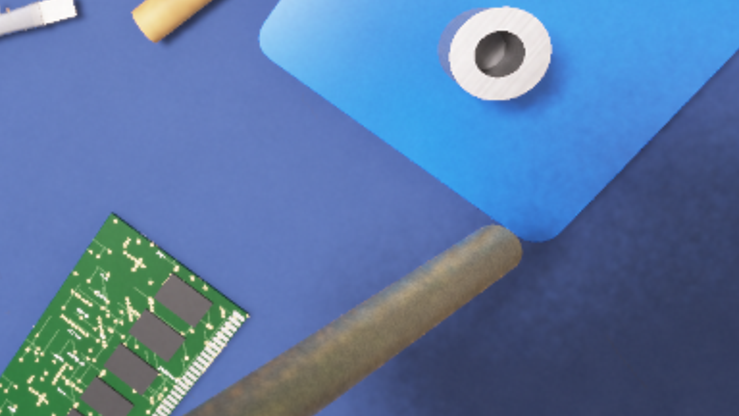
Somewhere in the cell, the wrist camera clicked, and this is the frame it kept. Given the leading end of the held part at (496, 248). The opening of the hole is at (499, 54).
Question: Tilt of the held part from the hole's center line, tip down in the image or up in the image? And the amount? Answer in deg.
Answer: Up, 7°
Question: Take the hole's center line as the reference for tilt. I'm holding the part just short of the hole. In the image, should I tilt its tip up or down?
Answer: Down
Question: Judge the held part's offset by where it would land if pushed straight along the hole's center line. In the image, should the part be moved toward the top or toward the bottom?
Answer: Top
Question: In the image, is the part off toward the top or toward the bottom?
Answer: Bottom
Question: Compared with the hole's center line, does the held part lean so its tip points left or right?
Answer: Right
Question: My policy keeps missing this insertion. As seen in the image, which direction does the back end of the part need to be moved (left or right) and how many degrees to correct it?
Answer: Right, 31 degrees
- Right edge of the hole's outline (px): (525, 54)
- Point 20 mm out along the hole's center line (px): (516, 60)
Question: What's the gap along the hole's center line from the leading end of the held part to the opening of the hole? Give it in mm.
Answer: Unclear when looking along the axis: about 14 to 33 mm. A side view would help.
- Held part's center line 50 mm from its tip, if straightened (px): (557, 360)
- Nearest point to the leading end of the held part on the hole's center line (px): (518, 60)
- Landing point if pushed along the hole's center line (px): (480, 219)
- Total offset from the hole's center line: 33.9 mm
